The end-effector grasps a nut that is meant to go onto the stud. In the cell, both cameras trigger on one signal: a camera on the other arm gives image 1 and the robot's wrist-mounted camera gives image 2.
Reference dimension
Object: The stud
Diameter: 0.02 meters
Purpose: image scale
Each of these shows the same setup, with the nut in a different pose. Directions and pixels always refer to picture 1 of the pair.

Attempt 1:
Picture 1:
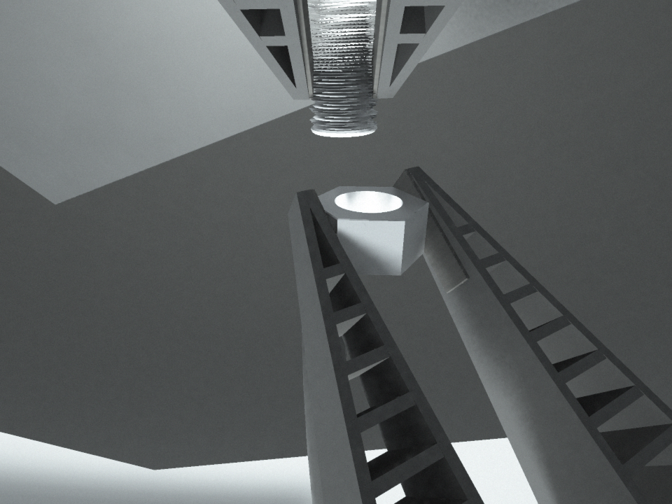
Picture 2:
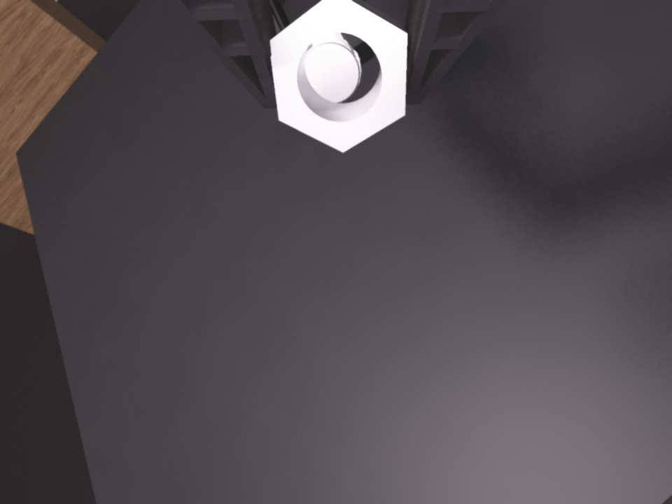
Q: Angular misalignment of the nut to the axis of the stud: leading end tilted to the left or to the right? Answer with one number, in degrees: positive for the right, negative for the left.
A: +1.9
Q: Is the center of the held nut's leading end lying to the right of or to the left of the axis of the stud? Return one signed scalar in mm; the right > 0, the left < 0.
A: +7.3
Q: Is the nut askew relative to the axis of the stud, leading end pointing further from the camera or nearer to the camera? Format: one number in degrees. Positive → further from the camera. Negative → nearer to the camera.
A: +1.2
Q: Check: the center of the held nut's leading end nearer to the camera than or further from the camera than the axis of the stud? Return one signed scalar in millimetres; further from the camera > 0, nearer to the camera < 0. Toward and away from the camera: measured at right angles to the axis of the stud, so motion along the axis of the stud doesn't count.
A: -3.5

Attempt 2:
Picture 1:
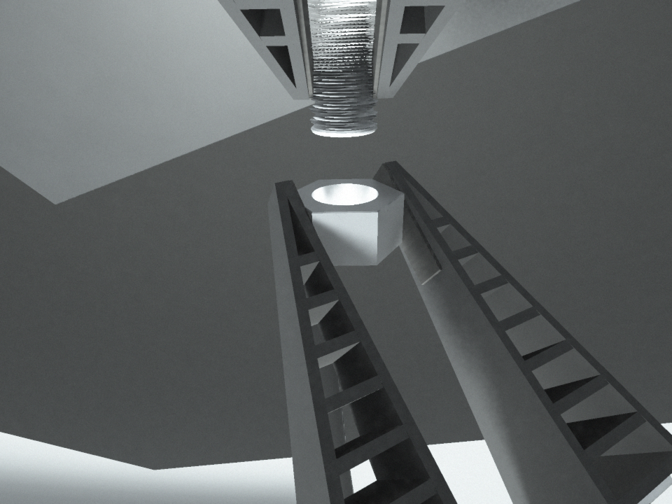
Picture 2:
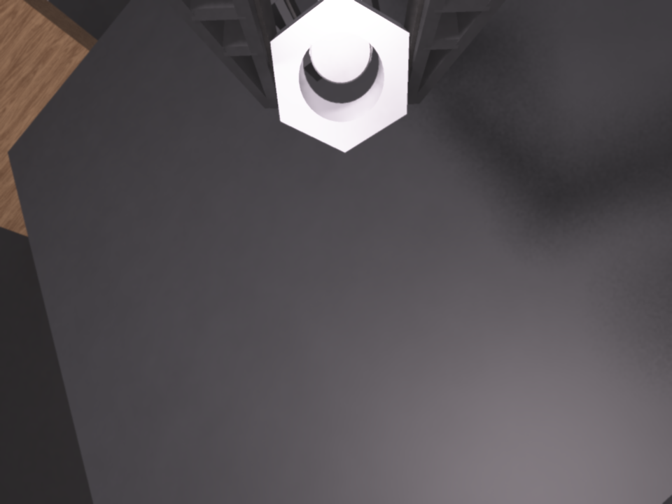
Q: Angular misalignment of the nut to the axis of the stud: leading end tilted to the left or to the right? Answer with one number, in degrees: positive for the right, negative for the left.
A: 0.0
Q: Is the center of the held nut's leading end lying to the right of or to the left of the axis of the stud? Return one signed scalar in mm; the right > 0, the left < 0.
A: 0.0
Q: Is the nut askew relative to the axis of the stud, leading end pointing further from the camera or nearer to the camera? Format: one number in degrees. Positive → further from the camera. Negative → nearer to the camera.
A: 0.0
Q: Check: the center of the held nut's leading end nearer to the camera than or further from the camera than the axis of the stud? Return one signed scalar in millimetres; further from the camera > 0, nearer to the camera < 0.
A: 0.0

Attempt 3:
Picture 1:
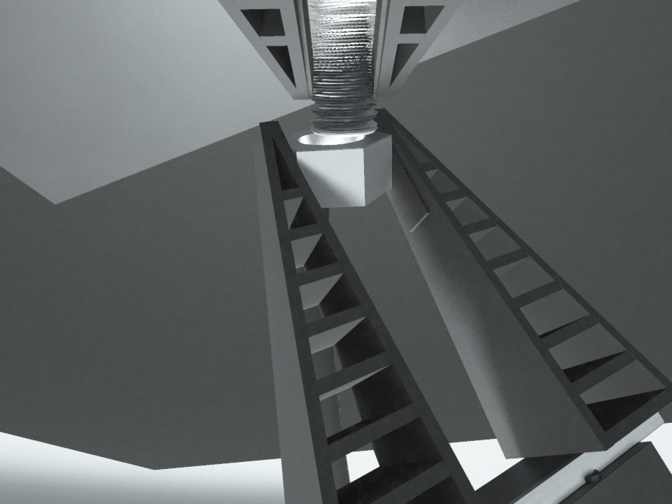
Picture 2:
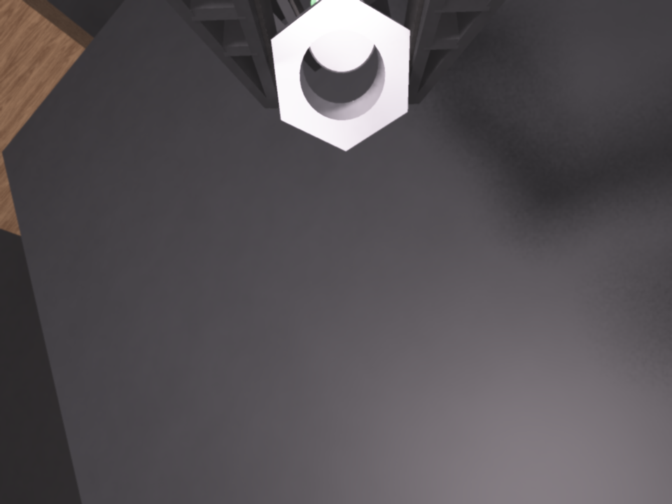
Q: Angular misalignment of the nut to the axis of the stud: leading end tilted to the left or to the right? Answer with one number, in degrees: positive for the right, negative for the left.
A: -1.9
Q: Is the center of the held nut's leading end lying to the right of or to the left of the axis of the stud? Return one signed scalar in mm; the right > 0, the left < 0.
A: -3.8
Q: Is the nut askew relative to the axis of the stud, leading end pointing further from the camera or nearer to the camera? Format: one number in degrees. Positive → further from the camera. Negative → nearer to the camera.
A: +0.4
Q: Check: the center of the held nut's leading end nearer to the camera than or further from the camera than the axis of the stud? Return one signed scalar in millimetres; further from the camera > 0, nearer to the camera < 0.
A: +5.5
